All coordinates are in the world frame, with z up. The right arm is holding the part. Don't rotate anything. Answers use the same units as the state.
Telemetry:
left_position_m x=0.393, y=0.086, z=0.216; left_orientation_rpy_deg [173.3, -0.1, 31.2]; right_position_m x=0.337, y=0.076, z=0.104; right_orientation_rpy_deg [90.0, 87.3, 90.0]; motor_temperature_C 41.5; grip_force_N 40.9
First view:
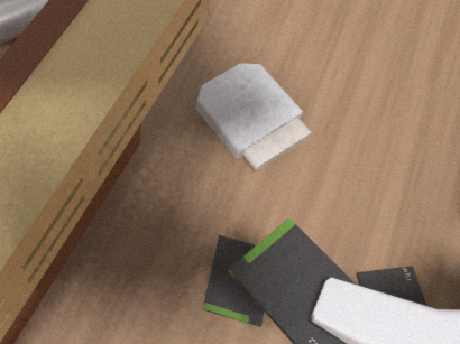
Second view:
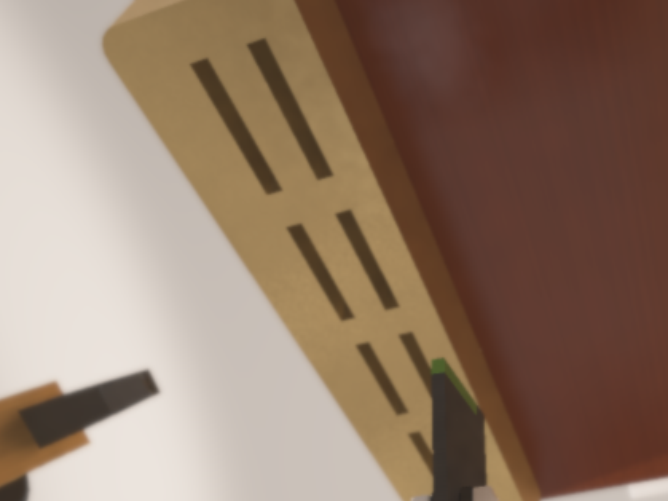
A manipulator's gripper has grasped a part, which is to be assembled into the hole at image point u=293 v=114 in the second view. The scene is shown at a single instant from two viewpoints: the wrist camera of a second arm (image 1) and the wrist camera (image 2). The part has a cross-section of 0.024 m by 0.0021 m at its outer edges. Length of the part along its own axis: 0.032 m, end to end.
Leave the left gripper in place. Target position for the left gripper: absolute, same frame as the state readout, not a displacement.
x=0.393, y=0.086, z=0.216
